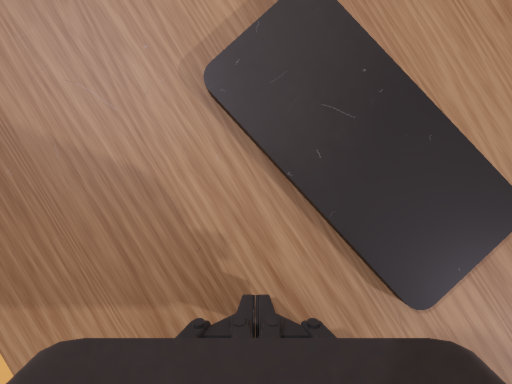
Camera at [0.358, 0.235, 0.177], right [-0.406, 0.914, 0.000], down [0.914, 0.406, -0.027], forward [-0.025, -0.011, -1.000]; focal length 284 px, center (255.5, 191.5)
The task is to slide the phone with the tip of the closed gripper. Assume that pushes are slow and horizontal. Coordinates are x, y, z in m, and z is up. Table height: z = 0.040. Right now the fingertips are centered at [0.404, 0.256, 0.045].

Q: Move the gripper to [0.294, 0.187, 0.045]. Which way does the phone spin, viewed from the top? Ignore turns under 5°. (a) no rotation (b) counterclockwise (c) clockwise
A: c
